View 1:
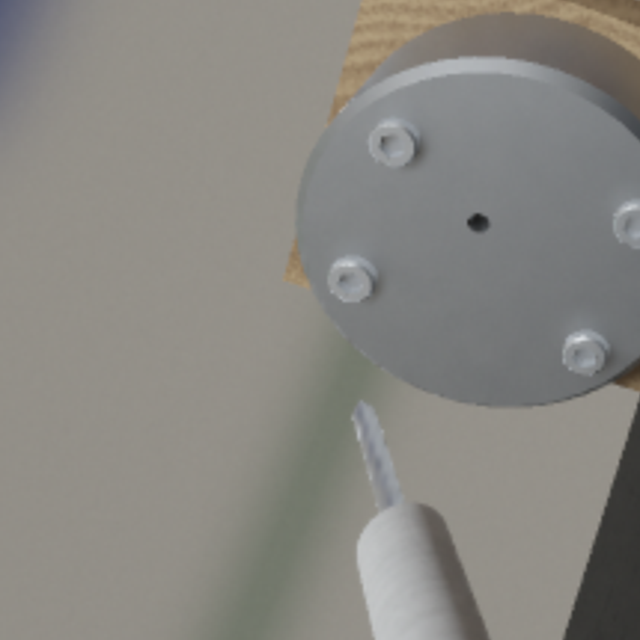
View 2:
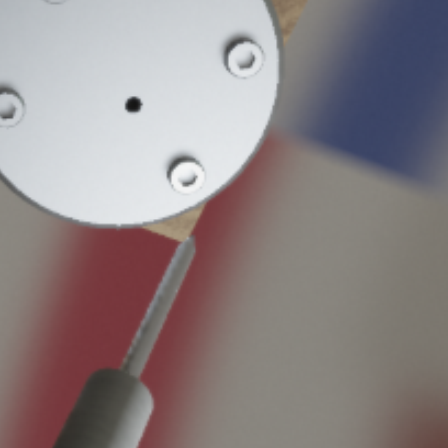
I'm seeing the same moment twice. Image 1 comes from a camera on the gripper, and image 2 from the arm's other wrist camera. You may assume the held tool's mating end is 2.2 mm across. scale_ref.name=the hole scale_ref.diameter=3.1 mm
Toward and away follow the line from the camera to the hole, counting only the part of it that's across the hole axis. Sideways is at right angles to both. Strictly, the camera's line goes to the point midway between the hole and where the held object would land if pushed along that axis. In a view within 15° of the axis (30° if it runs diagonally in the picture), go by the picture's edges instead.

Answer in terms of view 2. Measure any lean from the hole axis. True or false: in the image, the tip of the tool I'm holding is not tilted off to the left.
True

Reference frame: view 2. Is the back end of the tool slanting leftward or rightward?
It slants leftward.

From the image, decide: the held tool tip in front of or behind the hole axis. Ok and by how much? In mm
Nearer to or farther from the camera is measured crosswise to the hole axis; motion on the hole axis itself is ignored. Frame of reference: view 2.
5 mm behind

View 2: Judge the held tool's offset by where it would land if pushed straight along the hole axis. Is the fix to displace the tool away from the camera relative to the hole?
No
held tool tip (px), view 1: (360, 402)
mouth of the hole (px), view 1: (478, 223)
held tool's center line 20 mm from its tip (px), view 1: (387, 492)
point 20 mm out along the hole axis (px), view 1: (443, 300)
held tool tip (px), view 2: (193, 235)
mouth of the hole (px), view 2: (133, 105)
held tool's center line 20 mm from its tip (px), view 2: (146, 336)
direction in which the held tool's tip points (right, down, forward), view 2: [0.41, -0.50, 0.76]
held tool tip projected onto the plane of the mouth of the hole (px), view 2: (140, 128)
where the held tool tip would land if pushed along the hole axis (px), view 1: (464, 195)

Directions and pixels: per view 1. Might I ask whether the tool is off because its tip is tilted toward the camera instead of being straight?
No
